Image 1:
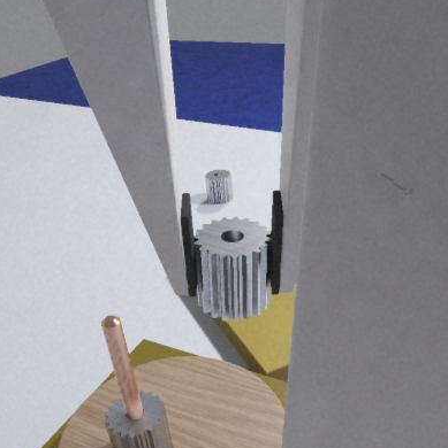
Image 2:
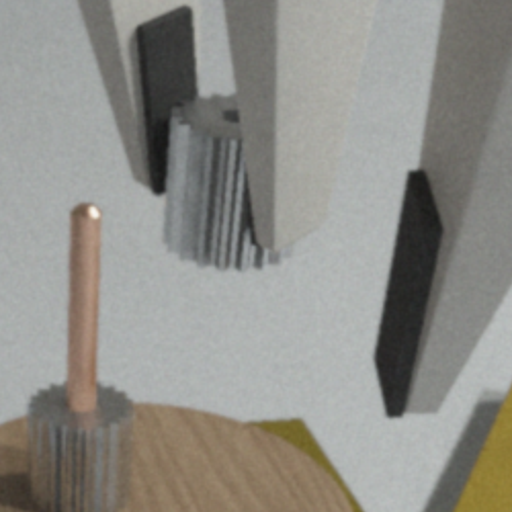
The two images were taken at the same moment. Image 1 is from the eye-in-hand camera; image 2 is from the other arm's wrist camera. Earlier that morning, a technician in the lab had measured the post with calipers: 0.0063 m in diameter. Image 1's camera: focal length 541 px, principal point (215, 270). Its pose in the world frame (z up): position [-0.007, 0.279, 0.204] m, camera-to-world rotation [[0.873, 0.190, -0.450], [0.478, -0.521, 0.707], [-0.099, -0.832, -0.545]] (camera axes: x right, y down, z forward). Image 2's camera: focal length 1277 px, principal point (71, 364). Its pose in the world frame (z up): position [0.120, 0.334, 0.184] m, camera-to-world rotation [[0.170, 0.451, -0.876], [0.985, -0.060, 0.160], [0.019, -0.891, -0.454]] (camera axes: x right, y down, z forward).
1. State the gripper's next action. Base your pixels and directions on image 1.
Tilt the held cog's back end 3 degrees to the left and 3 degrees away from the viewer, pivoting on its leading end. Shift the held cog 40 mm to the left and 9 mm away from the viewer. Then slide it straight on.
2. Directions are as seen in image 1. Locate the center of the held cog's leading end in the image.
(233, 298)
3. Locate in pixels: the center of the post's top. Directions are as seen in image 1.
(109, 318)
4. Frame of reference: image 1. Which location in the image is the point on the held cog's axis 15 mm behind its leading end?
(232, 258)
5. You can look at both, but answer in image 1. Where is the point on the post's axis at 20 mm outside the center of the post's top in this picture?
(96, 266)
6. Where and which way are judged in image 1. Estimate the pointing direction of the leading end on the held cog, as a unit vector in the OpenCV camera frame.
[0.04, 0.81, 0.58]
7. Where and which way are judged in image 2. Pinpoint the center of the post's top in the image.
(86, 205)
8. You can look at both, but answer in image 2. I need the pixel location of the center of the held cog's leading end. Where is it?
(227, 242)
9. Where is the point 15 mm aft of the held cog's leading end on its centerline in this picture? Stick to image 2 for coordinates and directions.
(236, 160)
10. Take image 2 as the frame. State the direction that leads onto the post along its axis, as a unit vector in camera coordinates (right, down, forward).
[-0.02, 0.89, 0.45]
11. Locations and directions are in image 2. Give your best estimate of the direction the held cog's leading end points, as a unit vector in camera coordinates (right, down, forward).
[-0.03, 0.86, 0.51]
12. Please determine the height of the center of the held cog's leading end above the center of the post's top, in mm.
6
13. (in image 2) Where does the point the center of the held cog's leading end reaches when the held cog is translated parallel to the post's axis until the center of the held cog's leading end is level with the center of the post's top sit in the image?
(225, 273)
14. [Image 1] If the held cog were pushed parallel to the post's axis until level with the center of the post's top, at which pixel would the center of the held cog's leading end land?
(235, 312)
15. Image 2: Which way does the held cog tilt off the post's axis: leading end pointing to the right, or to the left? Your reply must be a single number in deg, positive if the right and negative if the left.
-1
